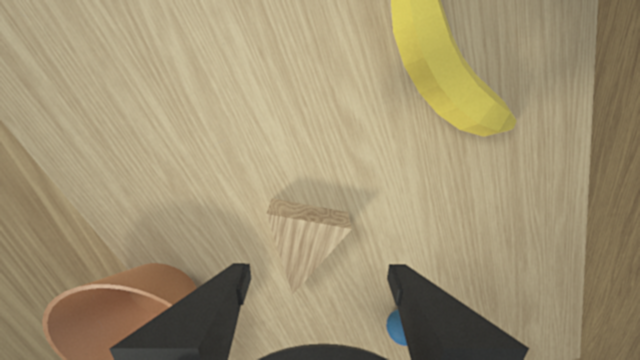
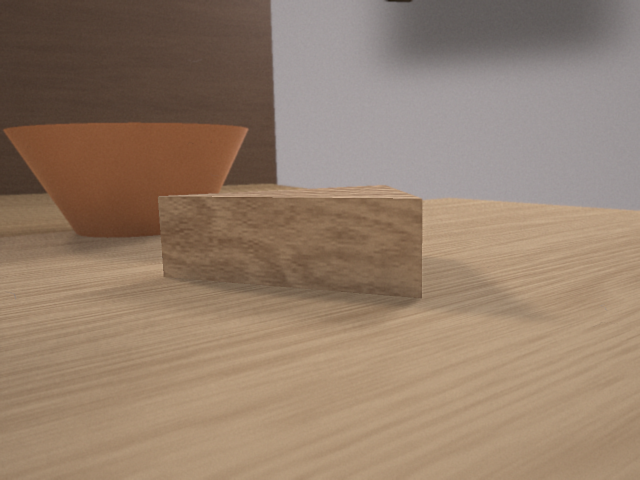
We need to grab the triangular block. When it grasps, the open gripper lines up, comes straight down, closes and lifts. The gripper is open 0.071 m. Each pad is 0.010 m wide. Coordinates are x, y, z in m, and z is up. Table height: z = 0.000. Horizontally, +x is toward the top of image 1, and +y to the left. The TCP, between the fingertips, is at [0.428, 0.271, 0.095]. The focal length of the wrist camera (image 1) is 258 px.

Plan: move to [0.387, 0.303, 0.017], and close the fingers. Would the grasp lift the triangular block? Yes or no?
No

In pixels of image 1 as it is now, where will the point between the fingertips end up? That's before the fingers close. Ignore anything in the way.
[281, 243]

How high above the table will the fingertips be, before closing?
0.017 m
